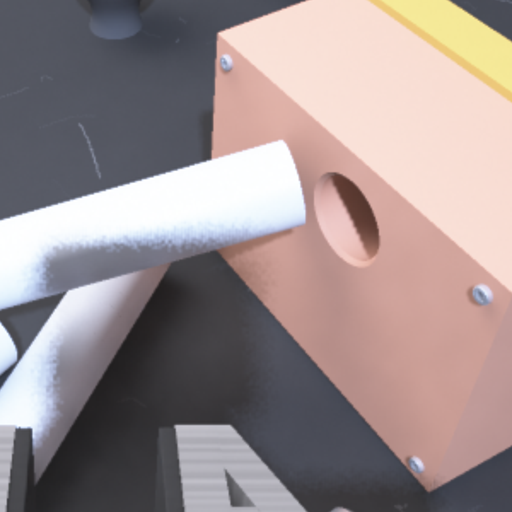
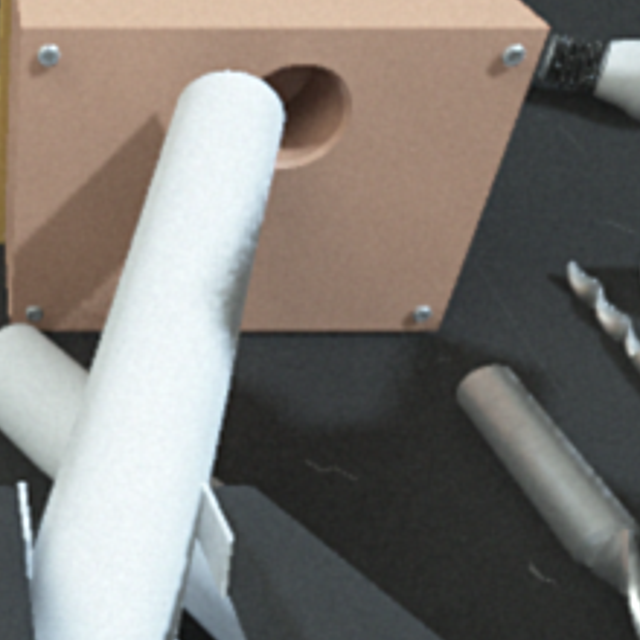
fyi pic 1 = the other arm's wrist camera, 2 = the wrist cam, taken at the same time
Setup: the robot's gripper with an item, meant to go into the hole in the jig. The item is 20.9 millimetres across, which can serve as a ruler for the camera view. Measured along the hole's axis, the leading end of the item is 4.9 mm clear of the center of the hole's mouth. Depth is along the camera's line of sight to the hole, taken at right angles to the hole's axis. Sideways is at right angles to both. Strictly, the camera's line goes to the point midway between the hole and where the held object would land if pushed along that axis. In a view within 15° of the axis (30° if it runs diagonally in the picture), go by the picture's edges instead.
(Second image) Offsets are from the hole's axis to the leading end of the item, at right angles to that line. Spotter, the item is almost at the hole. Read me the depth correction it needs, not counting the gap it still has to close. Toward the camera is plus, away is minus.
-10 mm

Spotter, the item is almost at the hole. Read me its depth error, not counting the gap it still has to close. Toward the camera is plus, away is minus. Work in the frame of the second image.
+10 mm
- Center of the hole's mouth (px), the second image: (292, 117)
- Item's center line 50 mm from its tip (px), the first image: (91, 239)
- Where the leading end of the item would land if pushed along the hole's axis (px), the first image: (309, 175)
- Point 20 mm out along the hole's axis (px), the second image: (319, 166)
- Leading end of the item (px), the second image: (228, 116)
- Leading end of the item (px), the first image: (292, 182)
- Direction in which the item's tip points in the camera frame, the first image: [0.96, -0.27, -0.08]
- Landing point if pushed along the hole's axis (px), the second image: (223, 105)
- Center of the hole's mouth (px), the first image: (345, 220)
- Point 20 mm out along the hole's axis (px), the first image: (274, 252)

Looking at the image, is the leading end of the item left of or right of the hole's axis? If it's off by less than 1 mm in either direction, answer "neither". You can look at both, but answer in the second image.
Left

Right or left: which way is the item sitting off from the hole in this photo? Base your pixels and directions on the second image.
left
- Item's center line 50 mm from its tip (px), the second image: (181, 293)
